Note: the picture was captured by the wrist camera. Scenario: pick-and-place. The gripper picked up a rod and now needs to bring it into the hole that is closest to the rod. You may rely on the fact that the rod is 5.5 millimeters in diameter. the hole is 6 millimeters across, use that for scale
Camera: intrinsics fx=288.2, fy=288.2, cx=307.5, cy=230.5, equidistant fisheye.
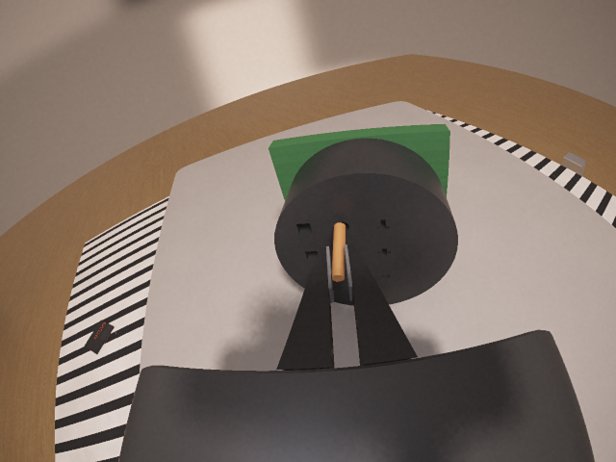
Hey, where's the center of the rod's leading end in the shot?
[339, 226]
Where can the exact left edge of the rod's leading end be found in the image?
[333, 226]
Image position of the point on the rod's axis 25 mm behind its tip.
[338, 272]
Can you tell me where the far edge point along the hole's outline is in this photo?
[342, 231]
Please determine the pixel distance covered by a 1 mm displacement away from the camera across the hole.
1.5
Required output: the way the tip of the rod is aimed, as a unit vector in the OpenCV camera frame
[0.09, -0.78, 0.61]
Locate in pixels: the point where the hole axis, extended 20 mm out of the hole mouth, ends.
[339, 256]
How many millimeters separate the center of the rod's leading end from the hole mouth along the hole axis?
4 mm
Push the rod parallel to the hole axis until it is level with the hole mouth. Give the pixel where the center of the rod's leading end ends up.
[340, 221]
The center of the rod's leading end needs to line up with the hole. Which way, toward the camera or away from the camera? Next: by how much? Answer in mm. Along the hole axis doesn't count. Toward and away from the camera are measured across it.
away, 3 mm
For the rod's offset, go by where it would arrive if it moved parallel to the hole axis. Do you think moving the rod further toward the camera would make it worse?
Yes
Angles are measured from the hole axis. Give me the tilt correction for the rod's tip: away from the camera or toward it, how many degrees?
Away from the camera, 10°
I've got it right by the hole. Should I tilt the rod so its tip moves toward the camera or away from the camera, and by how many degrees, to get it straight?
Tip away from the camera, 10°
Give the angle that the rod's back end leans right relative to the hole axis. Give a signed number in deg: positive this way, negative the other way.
+4
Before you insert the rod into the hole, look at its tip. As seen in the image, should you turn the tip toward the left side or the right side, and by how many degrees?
The right side, 4 degrees
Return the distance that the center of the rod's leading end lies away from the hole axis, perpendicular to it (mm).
4 mm
